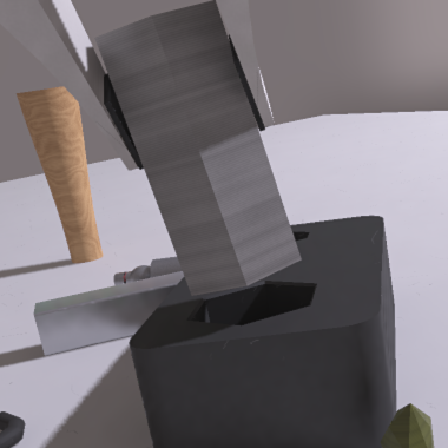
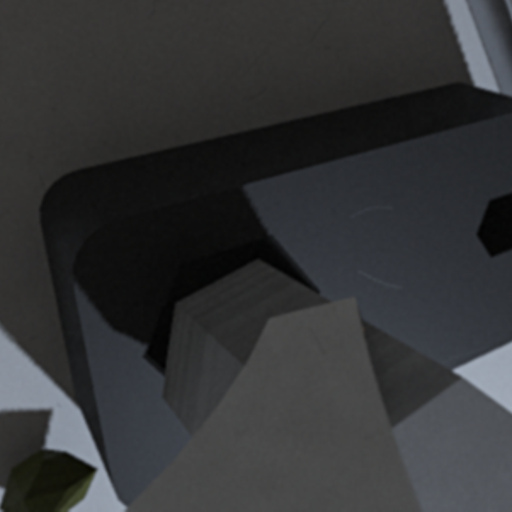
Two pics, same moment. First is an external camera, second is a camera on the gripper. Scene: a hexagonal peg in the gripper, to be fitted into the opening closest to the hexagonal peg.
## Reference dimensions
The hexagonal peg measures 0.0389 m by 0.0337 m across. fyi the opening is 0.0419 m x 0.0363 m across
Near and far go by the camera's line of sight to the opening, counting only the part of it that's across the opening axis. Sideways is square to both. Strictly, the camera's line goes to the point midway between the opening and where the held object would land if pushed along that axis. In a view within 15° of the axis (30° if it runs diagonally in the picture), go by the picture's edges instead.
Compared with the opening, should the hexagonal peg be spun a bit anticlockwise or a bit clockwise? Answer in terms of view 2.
clockwise

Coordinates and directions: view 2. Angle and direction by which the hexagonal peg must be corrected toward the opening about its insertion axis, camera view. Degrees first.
10.8° clockwise

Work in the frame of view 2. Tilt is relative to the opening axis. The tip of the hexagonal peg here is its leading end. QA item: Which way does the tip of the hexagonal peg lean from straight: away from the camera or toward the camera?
The tip leans 7.9° away from the camera.

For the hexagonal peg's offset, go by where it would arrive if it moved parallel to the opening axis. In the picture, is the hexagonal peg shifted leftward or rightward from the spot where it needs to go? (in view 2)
It's shifted leftward.

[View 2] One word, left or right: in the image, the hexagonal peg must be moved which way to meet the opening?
right

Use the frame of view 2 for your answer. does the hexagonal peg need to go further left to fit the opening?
no
